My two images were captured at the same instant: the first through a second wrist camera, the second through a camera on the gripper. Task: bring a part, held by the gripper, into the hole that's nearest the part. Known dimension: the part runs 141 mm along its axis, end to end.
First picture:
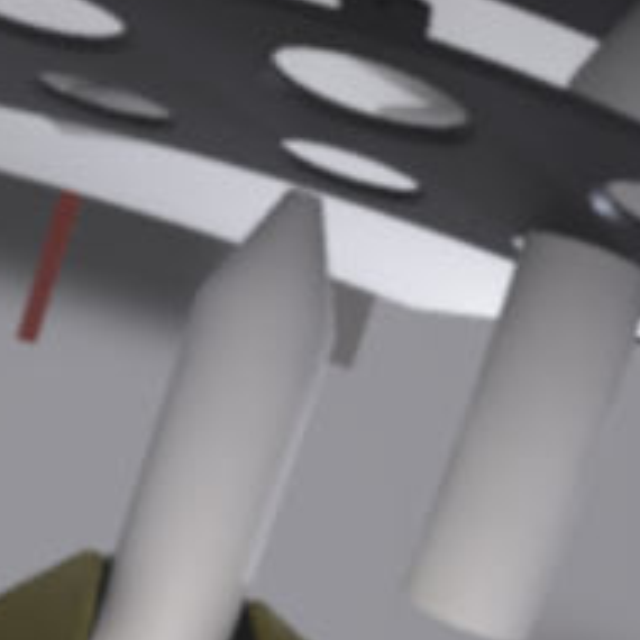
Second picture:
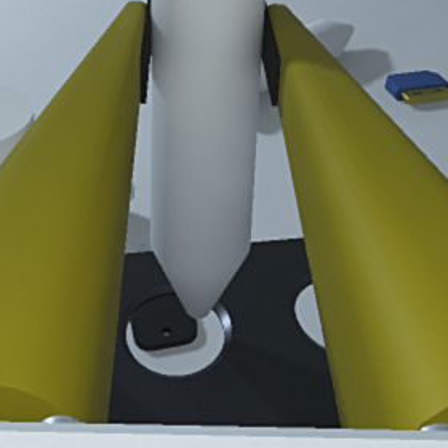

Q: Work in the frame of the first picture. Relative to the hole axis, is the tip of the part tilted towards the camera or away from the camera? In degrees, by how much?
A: 0 deg

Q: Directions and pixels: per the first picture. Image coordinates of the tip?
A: [305, 194]

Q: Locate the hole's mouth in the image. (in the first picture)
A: [347, 172]

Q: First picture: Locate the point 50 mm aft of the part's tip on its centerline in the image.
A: [228, 428]

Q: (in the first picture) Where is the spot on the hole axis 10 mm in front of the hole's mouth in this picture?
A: [332, 218]

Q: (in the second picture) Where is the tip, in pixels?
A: [197, 308]

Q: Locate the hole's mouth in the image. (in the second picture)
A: [175, 327]

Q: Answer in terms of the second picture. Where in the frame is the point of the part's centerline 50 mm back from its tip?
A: [202, 165]

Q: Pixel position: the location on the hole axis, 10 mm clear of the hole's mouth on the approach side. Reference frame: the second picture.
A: [175, 301]

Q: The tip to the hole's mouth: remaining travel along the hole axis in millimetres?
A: 7.1 mm

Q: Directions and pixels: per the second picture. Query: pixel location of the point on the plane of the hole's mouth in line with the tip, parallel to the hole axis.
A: [197, 327]

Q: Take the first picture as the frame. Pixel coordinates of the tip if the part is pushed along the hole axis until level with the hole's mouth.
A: [316, 161]
